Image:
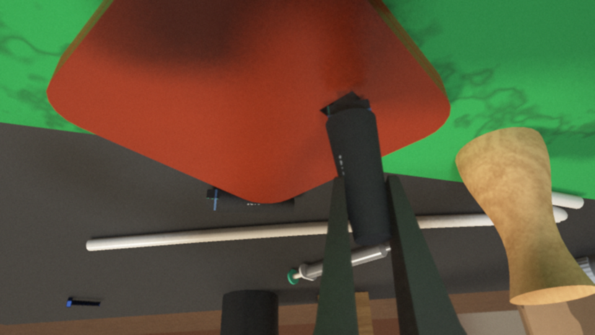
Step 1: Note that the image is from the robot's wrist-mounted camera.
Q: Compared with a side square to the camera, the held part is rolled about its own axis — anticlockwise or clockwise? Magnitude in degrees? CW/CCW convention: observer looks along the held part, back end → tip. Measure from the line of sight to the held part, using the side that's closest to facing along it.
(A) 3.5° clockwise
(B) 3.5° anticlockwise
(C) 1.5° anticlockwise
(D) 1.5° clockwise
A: A
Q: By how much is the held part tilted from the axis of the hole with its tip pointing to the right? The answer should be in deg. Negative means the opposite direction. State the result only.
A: -2.5
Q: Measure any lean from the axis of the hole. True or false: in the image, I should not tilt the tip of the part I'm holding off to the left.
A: True
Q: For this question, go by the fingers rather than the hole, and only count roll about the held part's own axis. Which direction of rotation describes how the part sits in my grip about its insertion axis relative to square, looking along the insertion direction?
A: Counterclockwise
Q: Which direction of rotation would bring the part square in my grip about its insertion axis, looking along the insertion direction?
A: Clockwise
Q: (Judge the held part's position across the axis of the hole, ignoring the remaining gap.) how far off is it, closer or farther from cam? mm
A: closer, 3.6 mm
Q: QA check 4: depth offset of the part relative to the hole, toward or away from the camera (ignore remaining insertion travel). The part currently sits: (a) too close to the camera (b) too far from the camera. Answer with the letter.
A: a
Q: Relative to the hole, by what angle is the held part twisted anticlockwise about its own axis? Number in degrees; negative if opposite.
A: -31.4
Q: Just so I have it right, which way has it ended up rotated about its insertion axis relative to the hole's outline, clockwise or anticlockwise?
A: Clockwise
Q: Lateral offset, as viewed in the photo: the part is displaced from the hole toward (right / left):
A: Right
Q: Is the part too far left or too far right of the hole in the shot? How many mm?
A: Right, 2.2 mm
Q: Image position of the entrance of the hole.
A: [339, 104]
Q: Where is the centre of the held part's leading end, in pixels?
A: [347, 107]
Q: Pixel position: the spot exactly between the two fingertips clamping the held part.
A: [363, 181]
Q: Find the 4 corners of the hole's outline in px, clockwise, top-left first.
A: [318, 110], [352, 90], [361, 98], [328, 117]
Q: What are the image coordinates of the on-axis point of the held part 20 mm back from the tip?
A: [358, 164]
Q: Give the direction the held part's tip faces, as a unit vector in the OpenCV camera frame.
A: [-0.08, -0.84, 0.54]
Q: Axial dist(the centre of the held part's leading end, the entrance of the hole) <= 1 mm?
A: no
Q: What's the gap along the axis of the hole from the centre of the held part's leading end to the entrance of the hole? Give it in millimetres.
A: 4.6 mm
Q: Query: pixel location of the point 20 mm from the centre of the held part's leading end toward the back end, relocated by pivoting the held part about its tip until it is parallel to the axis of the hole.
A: [355, 164]
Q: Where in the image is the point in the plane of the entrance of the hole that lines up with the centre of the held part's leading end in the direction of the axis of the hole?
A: [346, 95]
